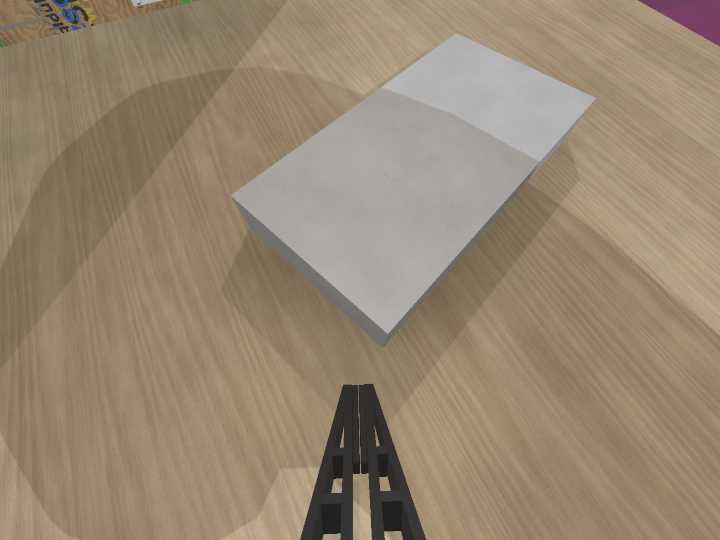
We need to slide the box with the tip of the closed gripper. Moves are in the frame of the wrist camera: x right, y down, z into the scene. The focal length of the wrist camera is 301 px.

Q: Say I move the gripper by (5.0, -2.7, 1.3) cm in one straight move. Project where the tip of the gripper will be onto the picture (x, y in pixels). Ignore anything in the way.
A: (485, 308)

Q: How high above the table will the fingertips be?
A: 2.1 cm

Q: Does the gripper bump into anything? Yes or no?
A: No
